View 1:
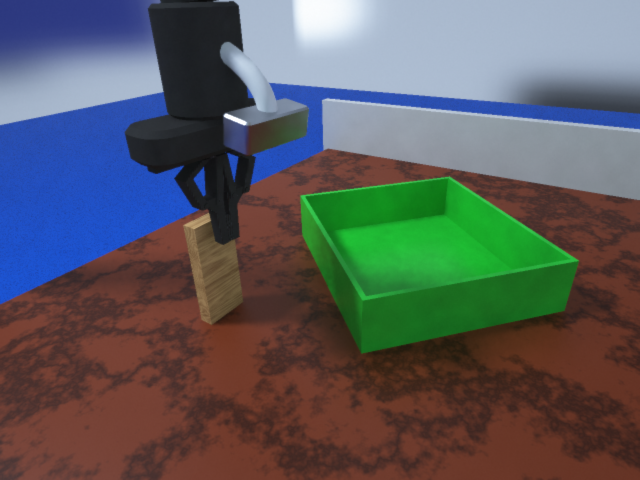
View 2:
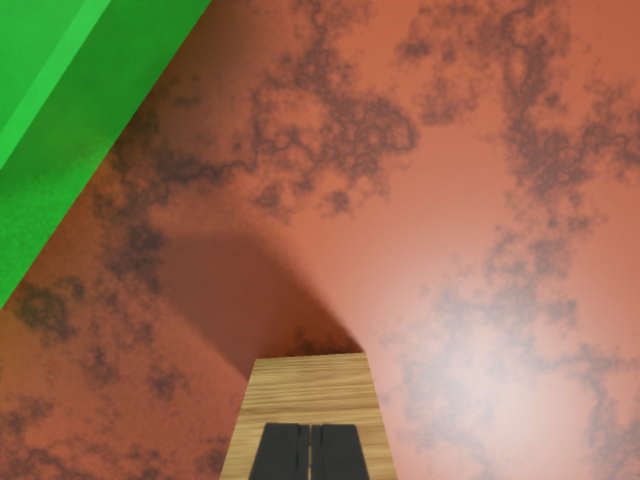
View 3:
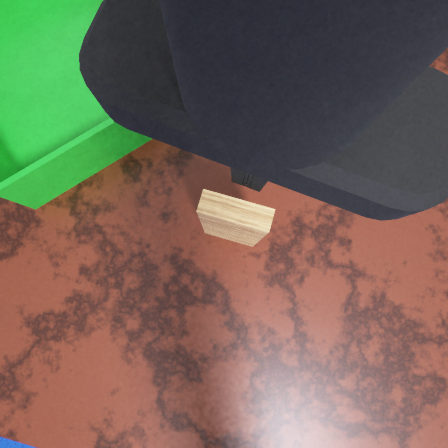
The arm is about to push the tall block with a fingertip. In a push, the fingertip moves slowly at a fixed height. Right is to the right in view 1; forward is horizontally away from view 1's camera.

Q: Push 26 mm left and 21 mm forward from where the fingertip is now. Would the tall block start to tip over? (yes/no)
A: yes
